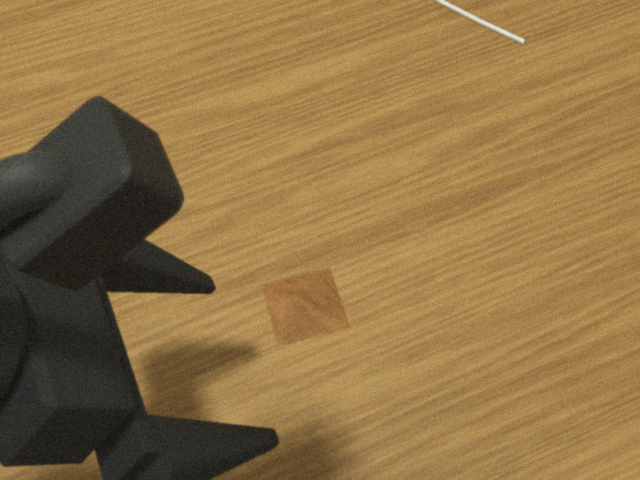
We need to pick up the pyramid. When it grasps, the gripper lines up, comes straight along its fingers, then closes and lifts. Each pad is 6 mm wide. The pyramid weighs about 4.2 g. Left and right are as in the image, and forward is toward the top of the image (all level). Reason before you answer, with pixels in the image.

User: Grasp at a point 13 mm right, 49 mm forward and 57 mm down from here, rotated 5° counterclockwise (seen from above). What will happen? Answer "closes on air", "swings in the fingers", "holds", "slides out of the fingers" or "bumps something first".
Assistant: Open fingertips: (256, 267) and (318, 372)
Their height above the table: 9 mm
Way in: clear.
Between the pads: nothing. They close 2 mm short of it.
Answer: closes on air
